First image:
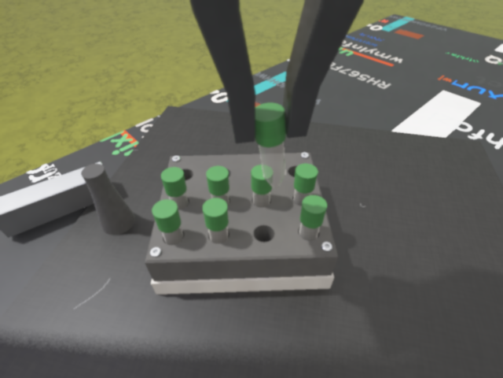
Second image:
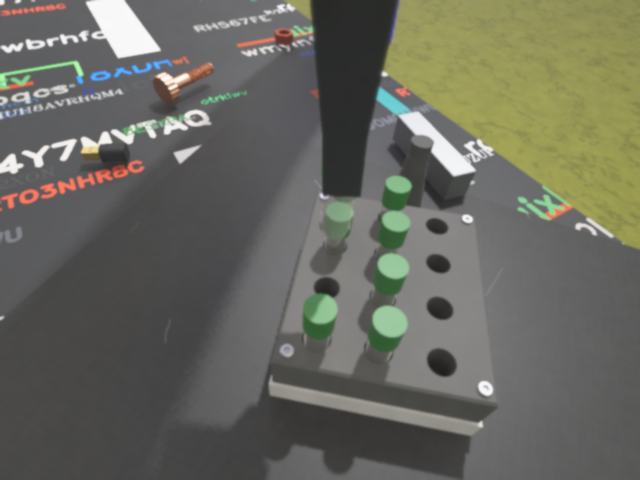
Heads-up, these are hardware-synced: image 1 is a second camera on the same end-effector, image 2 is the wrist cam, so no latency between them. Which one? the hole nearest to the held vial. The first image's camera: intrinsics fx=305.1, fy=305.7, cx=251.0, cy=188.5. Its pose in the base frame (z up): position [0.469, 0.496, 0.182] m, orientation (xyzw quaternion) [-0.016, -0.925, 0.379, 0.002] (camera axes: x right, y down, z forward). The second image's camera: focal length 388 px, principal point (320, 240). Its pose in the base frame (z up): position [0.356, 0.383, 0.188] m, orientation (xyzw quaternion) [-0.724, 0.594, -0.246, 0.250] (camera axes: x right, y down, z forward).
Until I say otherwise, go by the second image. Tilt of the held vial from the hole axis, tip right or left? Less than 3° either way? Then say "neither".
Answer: neither
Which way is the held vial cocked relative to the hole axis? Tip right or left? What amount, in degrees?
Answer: 1° right
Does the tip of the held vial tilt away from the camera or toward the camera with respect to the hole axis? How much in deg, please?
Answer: 7° toward
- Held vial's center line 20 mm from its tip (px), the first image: (272, 157)
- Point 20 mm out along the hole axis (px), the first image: (264, 211)
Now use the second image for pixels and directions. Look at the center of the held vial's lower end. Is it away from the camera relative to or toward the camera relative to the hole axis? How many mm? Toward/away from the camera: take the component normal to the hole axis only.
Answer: 5 mm toward
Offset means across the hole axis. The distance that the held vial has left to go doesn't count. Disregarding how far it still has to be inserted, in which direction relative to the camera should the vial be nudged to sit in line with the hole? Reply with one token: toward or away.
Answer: away
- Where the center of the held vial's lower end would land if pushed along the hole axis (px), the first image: (272, 232)
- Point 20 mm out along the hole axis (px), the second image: (330, 261)
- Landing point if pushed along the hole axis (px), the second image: (326, 297)
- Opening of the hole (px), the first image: (263, 233)
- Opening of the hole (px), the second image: (326, 287)
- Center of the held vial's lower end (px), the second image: (333, 244)
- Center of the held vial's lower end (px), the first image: (275, 187)
